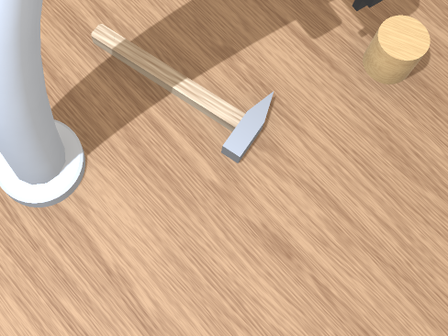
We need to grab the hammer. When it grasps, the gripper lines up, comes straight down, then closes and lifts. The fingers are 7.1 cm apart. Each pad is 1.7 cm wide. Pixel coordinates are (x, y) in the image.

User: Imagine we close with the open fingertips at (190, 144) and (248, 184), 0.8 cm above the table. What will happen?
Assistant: The fingers miss it, and close on air.
